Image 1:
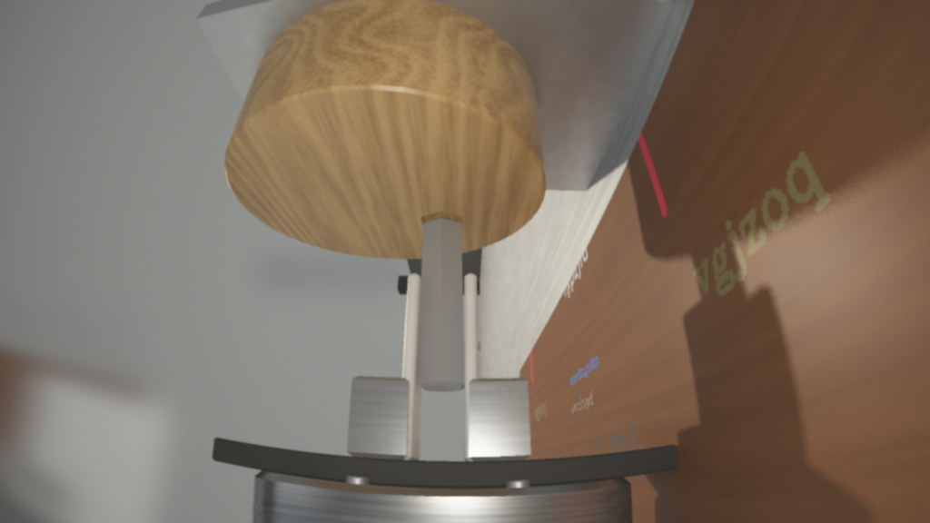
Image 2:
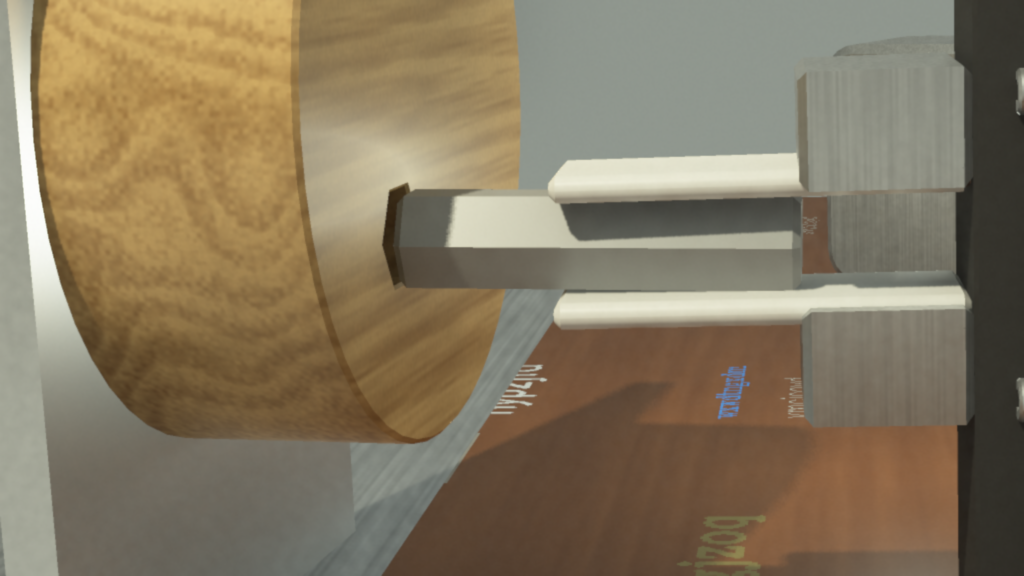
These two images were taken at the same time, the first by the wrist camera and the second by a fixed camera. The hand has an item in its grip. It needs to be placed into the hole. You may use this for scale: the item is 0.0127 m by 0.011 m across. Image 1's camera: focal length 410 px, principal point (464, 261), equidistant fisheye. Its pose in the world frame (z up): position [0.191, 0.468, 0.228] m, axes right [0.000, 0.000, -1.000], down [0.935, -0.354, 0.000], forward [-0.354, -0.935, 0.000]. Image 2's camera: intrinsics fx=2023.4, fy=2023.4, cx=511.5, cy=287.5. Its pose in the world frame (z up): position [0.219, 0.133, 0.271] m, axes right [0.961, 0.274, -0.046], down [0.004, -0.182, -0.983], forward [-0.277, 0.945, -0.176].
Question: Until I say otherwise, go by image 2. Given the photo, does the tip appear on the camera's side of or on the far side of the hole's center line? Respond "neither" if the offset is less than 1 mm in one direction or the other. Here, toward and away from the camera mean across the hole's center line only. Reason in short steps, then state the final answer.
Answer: Image 2: tip at (403, 238), hole at (401, 235)
Image 1: tip at (442, 226), hole at (442, 222)
Let g be the gap along the axis, d the offset away from image 2's camera, and s the offset downward in image 2
s ≈ 0.3 mm
In image 2 it looks 0.2 mm out along the axis: 0.94 g + 0.33 d = 0.2
In image 1 it looks 1.3 mm out along the axis: 0.9 g - 0.44 d + 0.04 s = 1.3
Solving: g = 0.7 mm, d = -1.5 mm
So: camera's side
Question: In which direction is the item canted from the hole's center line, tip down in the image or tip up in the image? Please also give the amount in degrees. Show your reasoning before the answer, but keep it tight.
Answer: Tip at (403, 238)
30 mm back along its center line: (653, 239)
If it were straight, that would be at (648, 237)
The difference has a component of 1.9 px down in the image
At about 8.59 px/mm, that's 1.9 / 8.59 = 0.2 mm
Its back end leans asin(0.2 / 30) = 0° that way
So: 0°
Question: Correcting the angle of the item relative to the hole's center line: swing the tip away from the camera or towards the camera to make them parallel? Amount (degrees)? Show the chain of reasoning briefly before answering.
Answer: Tip at (403, 238)
30 mm back along its center line: (653, 239)
If it were straight, that would be at (648, 237)
The difference has a component of 6.2 px away from the camera
At about 1.82 px/mm, that's 6.2 / 1.82 = 3.4 mm
Its back end leans asin(3.4 / 30) = 7° that way, so its tip points towards the camera
So: 7° away
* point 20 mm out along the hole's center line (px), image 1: (440, 288)
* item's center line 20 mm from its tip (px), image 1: (442, 289)
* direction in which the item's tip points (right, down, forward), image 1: [-0.03, -0.89, 0.46]
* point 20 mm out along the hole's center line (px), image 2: (562, 235)
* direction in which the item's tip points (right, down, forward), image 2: [-0.99, -0.01, 0.17]
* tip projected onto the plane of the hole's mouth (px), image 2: (397, 238)
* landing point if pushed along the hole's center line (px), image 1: (442, 224)
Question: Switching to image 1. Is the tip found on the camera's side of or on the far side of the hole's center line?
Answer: far side
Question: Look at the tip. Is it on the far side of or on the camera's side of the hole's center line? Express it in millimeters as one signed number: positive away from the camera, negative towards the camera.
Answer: 1.5
